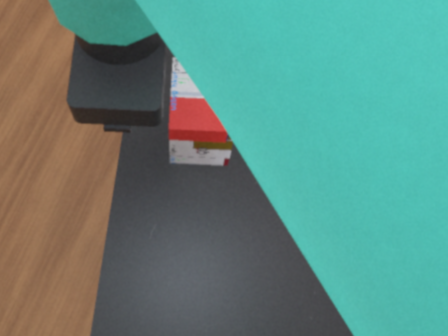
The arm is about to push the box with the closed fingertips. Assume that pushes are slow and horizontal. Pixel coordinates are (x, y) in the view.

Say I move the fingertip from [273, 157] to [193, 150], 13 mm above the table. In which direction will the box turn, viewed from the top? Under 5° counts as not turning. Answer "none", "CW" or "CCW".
CW
